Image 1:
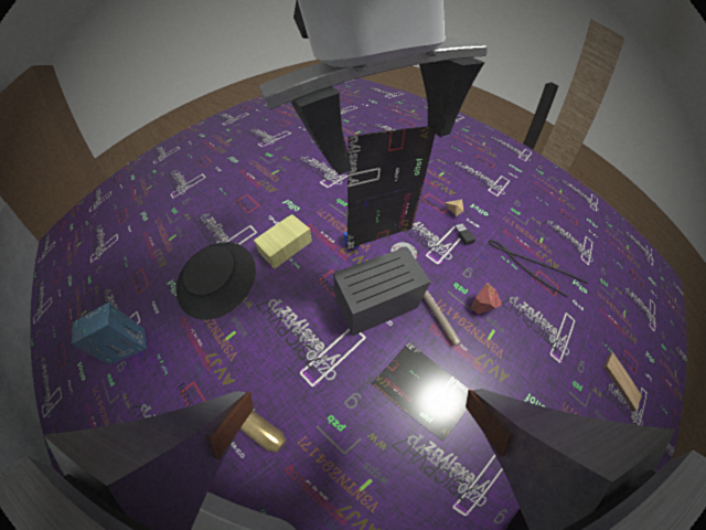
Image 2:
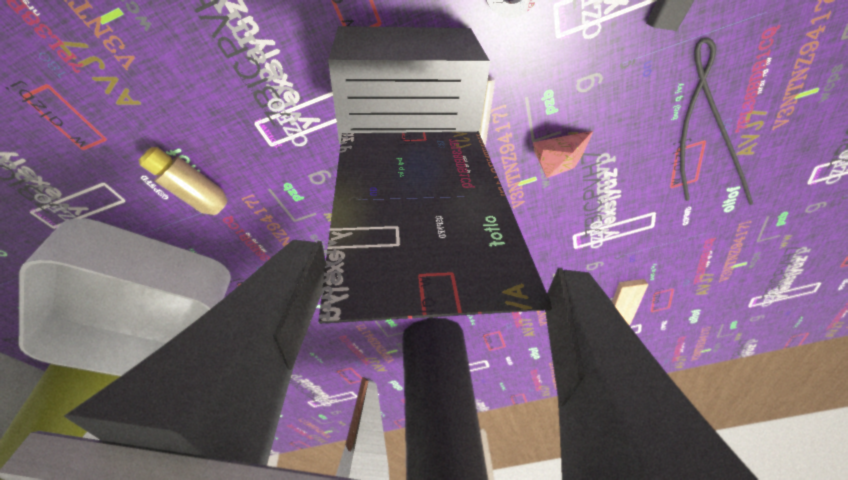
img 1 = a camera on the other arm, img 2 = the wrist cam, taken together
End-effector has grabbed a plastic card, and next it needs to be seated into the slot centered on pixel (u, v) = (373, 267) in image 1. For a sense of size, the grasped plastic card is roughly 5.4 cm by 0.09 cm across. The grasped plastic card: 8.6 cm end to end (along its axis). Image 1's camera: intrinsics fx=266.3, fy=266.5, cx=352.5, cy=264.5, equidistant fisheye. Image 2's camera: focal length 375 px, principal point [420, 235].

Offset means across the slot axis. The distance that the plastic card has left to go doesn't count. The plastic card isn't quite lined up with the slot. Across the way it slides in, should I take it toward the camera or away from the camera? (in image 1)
away
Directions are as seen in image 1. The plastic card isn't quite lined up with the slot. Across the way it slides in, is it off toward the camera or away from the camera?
toward
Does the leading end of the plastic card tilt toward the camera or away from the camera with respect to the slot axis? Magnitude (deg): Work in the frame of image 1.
toward, 1.0°
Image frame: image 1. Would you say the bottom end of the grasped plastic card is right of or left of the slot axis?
right
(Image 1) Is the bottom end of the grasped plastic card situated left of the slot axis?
no
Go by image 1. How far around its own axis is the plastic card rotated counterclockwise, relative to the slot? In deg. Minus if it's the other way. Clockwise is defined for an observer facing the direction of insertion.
0.0
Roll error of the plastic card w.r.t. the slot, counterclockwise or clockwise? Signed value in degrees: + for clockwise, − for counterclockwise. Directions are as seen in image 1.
0.0
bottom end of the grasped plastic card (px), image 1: [380, 238]
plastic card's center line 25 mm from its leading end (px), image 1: [384, 213]
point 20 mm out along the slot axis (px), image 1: [374, 253]
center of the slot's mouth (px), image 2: [404, 80]
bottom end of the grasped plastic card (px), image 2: [411, 132]
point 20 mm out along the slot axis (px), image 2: [405, 98]
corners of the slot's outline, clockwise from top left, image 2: [347, 78], [459, 79], [458, 82], [347, 81]
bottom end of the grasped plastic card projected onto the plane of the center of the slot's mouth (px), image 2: [406, 88]
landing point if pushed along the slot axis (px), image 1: [376, 270]
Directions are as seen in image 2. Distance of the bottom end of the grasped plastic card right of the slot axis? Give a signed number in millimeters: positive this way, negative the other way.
0.7
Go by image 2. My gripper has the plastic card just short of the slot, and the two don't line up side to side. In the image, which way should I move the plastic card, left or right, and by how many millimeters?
Left, 0.7 mm
